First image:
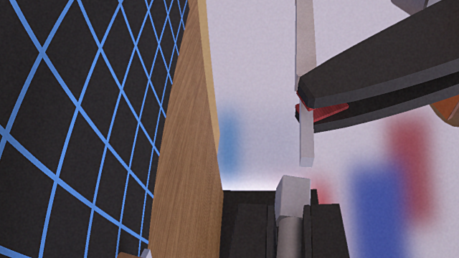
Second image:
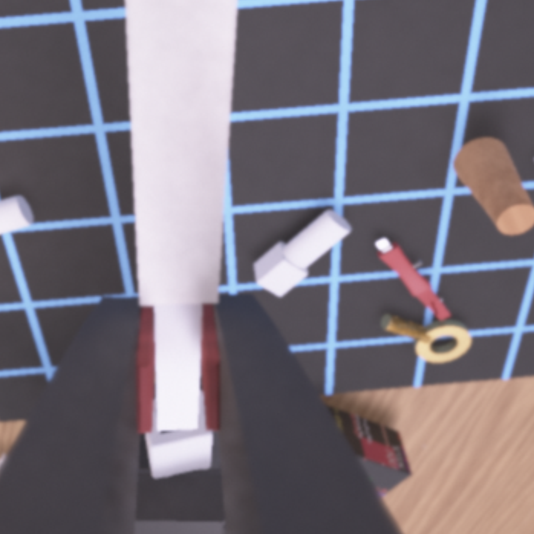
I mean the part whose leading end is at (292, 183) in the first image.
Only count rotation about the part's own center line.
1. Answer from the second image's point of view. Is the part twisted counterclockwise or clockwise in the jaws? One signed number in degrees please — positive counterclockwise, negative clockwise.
13

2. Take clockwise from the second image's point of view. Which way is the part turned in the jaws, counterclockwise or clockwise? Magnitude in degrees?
13° counterclockwise
